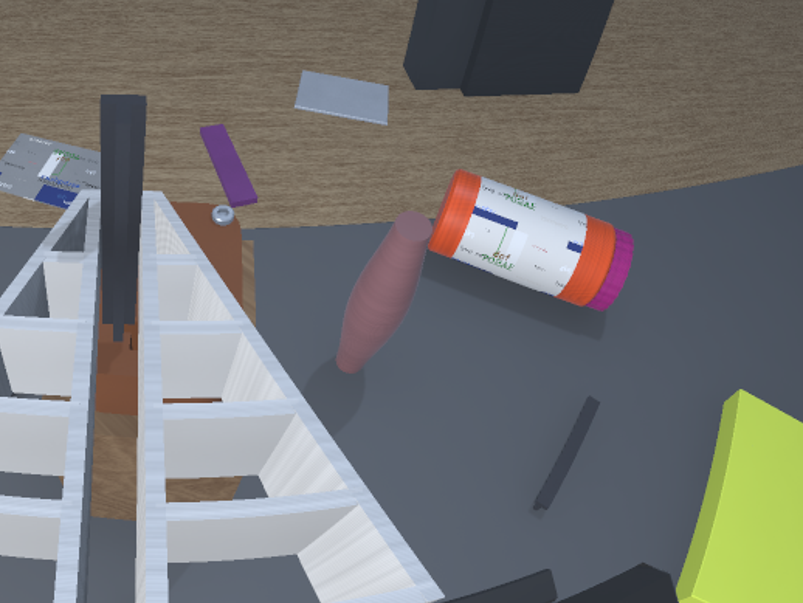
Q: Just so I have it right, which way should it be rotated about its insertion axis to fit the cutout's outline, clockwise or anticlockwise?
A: Clockwise
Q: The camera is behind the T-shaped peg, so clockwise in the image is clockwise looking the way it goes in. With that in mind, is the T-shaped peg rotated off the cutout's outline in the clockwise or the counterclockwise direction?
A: It's rotated off in the counterclockwise direction.
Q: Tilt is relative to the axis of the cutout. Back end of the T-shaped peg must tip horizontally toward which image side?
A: Left
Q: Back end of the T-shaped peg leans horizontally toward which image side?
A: Right
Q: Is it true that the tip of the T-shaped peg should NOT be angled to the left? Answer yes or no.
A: yes
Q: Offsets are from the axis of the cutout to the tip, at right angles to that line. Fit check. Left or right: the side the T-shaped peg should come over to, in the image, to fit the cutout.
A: Right
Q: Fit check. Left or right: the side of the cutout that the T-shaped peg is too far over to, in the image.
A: Left
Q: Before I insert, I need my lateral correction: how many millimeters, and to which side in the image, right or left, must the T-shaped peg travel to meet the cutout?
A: 5 mm, right
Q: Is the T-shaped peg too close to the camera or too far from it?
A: Too close
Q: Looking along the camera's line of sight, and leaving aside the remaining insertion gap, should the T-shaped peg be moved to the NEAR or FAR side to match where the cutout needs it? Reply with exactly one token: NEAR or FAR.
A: FAR
